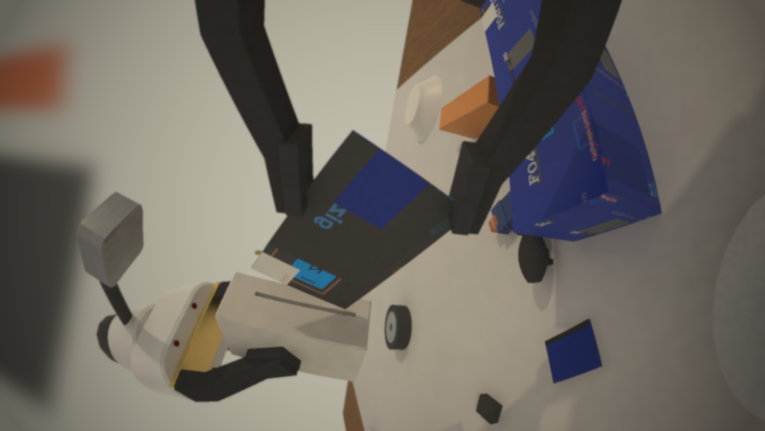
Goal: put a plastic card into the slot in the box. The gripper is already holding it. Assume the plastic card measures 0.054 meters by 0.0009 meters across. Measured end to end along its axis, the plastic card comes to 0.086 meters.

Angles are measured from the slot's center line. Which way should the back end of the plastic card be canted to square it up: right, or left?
It should be canted left.
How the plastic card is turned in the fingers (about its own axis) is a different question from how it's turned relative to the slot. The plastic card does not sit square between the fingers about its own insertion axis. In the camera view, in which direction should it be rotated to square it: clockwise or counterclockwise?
Clockwise
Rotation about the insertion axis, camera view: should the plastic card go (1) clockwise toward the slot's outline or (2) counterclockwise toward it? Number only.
1
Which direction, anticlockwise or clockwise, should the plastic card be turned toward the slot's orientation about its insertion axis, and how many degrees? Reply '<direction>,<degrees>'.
clockwise,5
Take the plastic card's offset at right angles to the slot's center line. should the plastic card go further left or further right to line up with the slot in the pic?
further right
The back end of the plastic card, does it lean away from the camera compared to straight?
No
